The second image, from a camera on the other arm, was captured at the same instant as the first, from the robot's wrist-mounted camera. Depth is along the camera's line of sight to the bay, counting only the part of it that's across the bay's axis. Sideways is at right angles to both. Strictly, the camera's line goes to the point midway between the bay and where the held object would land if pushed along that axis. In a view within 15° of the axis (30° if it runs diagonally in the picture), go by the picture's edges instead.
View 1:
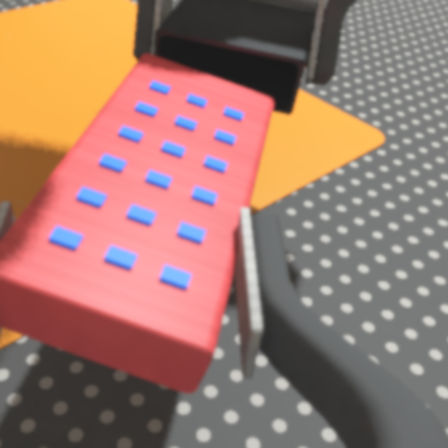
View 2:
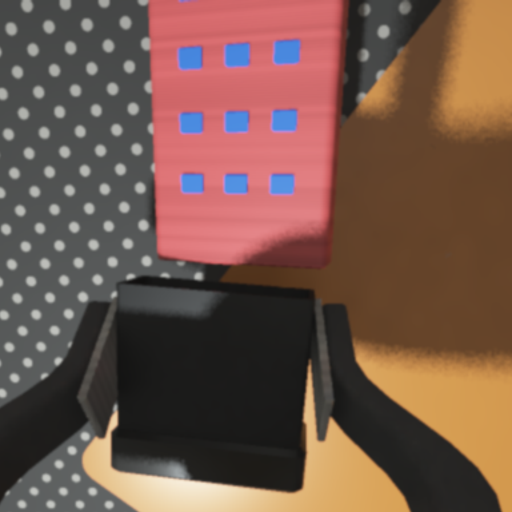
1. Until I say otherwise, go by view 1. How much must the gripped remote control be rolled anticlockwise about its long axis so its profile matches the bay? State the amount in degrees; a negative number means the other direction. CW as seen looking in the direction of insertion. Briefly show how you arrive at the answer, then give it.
Across its tip, its midline runs from (139, 73) to (266, 119)
Matched to the bay, that would run from (138, 83) to (269, 110)
So it's rolled about 9° clockwise
Answer: 9
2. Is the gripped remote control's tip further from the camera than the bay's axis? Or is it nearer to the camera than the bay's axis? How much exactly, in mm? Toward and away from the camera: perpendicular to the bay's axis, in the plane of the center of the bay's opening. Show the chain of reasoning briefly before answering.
View 1: tip at (202, 96), bay at (225, 72)
View 2: tip at (244, 261), bay at (220, 286)
Let g be the gap along the axis, d the offset away from view 1's camera, and s the offset to the right in view 1
s ≈ -2.4 mm
In view 1 it looks 8.6 mm out along the axis: 0.47 g + 0.88 d + 0.01 s = 8.6
In view 2 it looks 6.2 mm out along the axis: 0.99 g + 0.12 d + 0.07 s = 6.2
Solving: g = 5.6 mm, d = 6.8 mm
Answer: further, 6.8 mm
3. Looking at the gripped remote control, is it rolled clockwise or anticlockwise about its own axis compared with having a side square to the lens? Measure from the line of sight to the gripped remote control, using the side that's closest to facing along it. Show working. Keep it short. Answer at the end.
Across its tip, its midline runs from (139, 73) to (266, 119)
Square to the camera, that would run from (141, 65) to (263, 126)
So it's rolled about 8° anticlockwise
Answer: anticlockwise
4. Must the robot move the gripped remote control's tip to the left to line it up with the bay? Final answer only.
no
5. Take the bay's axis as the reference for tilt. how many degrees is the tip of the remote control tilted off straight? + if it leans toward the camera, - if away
-3°
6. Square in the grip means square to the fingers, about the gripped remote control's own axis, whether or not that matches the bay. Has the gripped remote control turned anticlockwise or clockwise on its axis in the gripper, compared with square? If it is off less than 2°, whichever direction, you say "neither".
clockwise
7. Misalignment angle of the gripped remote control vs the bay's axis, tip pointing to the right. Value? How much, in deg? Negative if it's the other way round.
-2
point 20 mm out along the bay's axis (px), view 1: (207, 106)
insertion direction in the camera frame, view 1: [0.27, -0.65, 0.71]
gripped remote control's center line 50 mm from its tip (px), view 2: (248, 17)
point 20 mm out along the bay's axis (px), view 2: (225, 195)
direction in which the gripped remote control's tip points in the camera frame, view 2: [-0.02, 0.96, 0.27]
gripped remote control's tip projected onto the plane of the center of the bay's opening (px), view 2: (243, 285)
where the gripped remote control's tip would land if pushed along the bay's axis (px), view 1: (207, 87)
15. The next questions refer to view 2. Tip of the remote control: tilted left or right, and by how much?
Right by 3°
